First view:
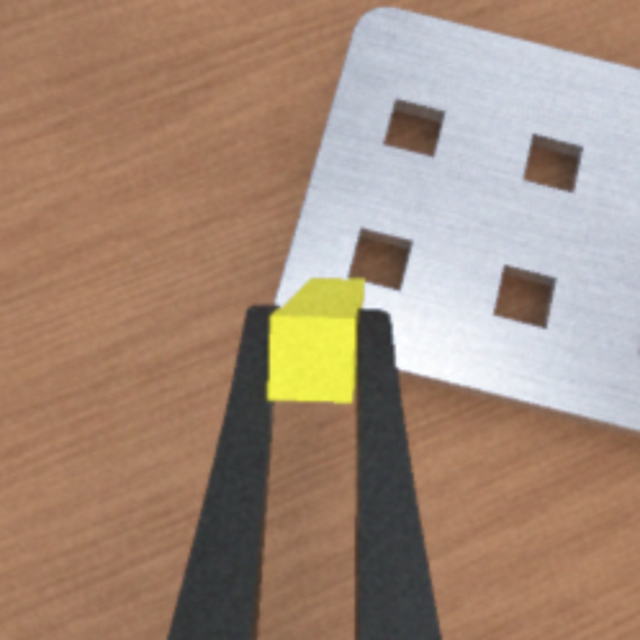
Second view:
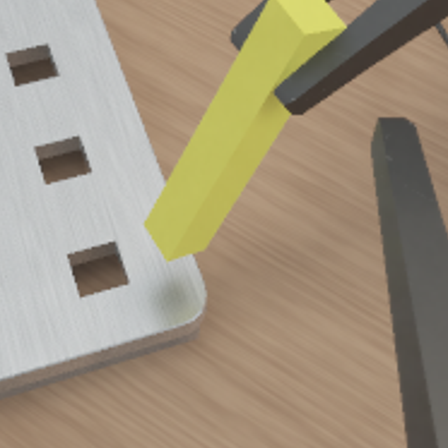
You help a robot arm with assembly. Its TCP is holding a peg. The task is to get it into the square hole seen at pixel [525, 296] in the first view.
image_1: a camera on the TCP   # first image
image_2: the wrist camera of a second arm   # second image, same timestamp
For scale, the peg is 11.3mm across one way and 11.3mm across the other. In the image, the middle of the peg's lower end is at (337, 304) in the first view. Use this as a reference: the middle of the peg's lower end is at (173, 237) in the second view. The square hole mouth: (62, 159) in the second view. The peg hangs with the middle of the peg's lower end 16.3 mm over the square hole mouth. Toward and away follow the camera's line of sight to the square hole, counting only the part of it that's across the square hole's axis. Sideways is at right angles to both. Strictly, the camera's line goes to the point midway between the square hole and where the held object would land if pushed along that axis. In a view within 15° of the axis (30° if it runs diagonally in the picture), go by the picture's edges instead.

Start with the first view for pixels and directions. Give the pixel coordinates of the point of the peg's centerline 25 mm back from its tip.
(331, 318)
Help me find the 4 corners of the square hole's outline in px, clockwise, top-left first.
(503, 264), (557, 277), (546, 329), (492, 315)
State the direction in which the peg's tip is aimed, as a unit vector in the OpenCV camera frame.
[0.01, -0.06, 1.00]
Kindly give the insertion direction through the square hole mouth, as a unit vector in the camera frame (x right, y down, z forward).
[-0.06, 0.29, 0.96]
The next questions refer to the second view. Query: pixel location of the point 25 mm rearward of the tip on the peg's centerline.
(213, 171)
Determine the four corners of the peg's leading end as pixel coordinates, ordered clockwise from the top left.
(143, 224), (180, 213), (204, 249), (166, 262)
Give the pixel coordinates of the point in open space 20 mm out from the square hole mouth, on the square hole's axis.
(58, 115)
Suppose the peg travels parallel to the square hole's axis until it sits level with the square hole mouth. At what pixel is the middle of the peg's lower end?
(172, 270)
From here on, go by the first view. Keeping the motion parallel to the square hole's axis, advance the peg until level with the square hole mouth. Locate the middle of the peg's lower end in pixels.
(335, 323)
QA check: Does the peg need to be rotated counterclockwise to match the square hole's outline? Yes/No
No
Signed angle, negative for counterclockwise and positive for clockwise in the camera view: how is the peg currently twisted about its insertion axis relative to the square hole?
-13°
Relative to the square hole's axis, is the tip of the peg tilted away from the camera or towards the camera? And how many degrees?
20° away
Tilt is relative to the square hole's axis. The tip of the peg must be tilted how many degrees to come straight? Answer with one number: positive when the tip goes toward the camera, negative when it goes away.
+20°
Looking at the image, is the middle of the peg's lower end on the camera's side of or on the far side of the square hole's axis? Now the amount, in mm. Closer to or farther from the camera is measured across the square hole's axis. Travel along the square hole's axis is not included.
25 mm to the camera's side
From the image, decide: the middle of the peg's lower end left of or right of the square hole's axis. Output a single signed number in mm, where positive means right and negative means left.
-36
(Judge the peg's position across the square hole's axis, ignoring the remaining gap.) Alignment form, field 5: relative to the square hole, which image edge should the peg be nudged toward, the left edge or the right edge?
Right edge
